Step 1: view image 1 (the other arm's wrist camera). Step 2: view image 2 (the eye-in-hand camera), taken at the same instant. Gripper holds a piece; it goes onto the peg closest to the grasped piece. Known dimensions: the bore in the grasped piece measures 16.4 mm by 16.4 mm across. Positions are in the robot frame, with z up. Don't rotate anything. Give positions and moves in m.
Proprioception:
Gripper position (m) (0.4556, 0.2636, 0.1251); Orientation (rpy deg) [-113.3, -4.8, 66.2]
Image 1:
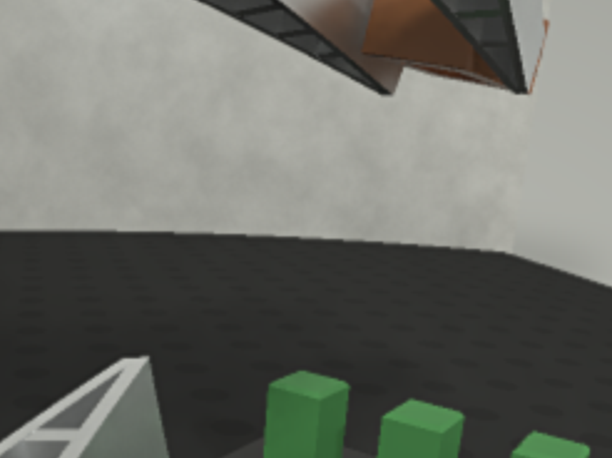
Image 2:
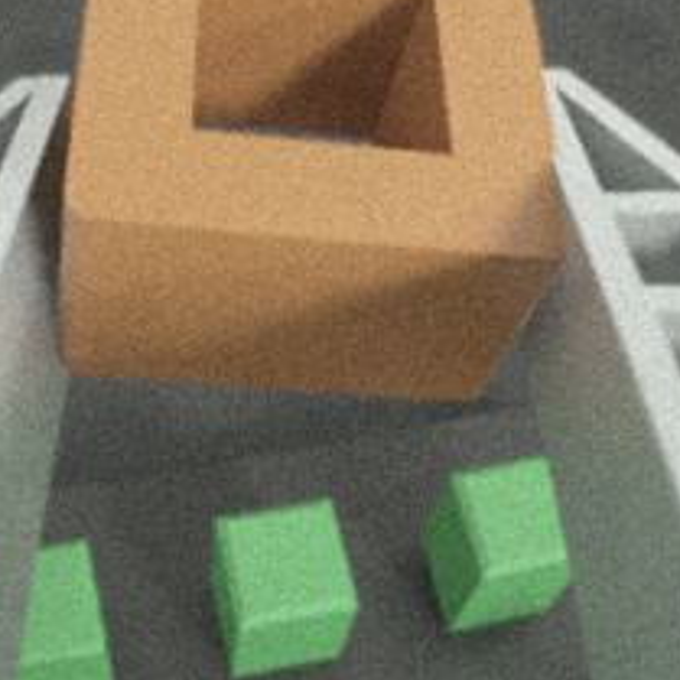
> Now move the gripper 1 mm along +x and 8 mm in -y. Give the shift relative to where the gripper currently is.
(0.0010, -0.0080, 0.0000)
